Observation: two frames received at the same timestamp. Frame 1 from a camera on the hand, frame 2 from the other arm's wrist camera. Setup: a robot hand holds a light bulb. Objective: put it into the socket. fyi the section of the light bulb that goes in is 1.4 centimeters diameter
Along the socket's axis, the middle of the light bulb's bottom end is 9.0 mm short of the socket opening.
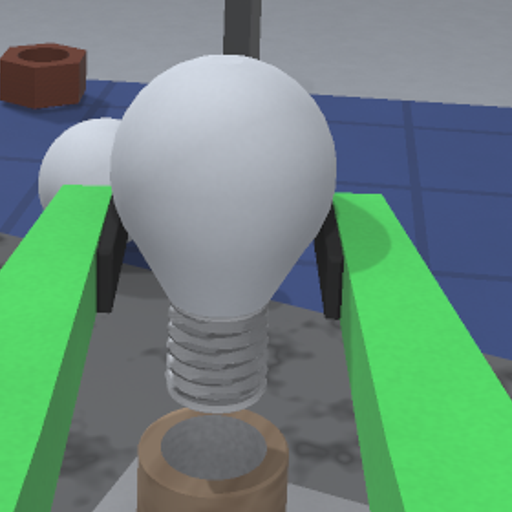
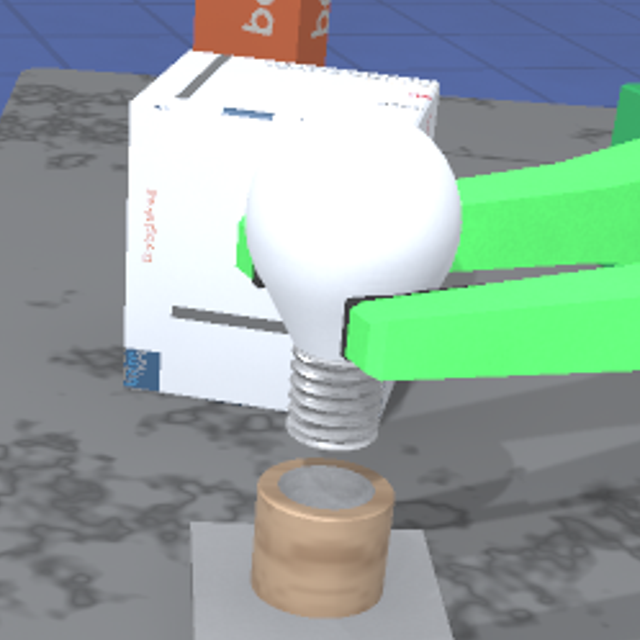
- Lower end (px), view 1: (215, 386)
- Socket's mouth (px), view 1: (213, 446)
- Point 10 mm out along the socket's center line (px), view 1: (216, 379)
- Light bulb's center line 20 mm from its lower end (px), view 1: (220, 249)
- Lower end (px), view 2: (331, 432)
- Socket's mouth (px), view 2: (326, 487)
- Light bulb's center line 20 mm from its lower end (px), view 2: (345, 302)
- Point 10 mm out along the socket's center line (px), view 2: (332, 425)
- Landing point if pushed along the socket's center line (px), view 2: (326, 487)
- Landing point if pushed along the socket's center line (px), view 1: (213, 446)
